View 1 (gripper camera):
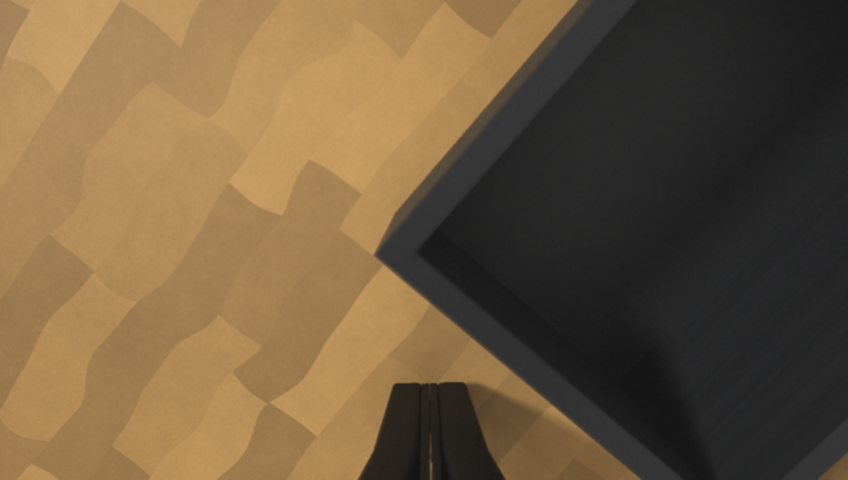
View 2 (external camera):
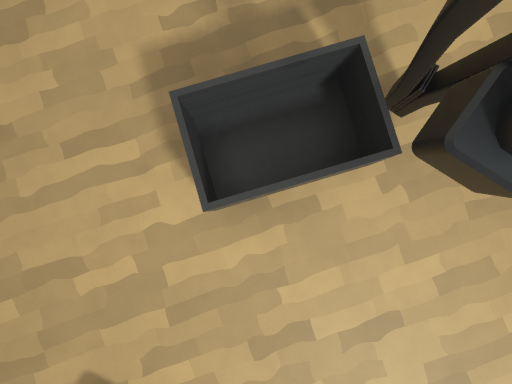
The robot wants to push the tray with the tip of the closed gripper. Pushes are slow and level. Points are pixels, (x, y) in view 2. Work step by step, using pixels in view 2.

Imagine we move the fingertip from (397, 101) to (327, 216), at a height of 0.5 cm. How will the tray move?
Center of mass: (280, 135)
Looking along the push, its line passes 5.7 cm left of the center of mass.
Pushing on the left turns it clockwise.
Answer: It slides, and turns clockwise by about 40° (seen from above).
